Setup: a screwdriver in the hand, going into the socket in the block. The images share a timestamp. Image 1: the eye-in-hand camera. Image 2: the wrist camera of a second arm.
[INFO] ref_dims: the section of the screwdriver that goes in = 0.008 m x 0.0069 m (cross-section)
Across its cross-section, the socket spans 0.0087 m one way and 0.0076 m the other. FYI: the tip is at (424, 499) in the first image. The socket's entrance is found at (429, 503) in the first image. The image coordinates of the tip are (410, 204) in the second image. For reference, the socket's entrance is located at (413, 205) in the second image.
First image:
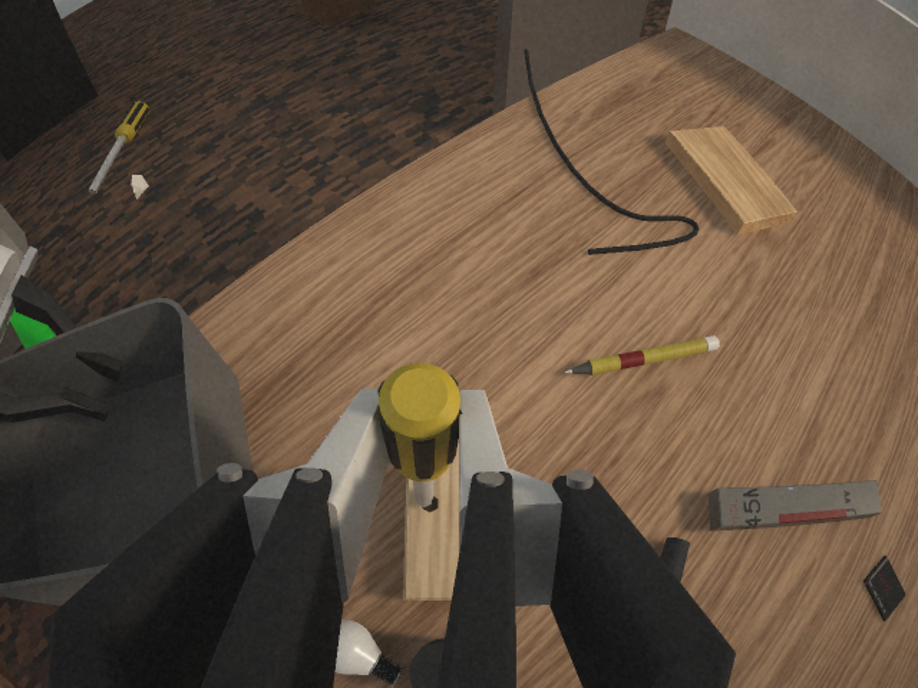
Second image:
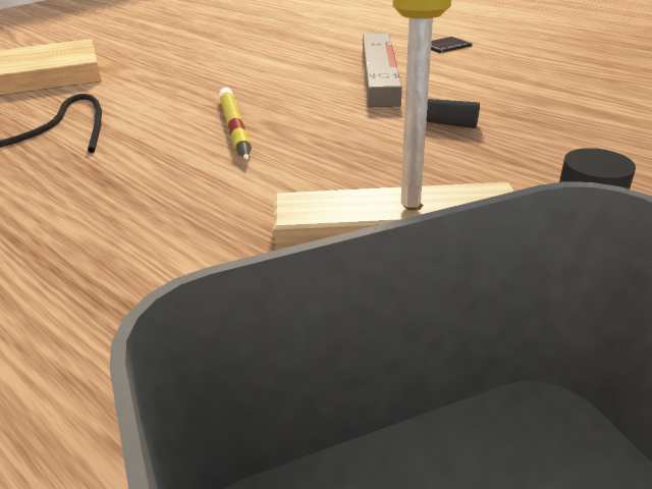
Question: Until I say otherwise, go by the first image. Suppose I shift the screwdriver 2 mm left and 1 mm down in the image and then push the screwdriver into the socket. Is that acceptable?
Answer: Not yet. That move goes the wrong way. Tilt the screwdriver's top 3° left, pivoting on its tip. Move the screwdriver 2 mm right and 1 mm down in the image. Then slide it straight in.
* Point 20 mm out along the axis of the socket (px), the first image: (427, 494)
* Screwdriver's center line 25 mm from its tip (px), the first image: (423, 486)
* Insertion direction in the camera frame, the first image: [0.00, 0.49, 0.87]
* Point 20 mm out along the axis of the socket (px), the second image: (416, 160)
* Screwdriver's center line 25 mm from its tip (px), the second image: (413, 144)
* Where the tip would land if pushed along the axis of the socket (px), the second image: (410, 208)
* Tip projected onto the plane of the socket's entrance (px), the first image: (424, 500)
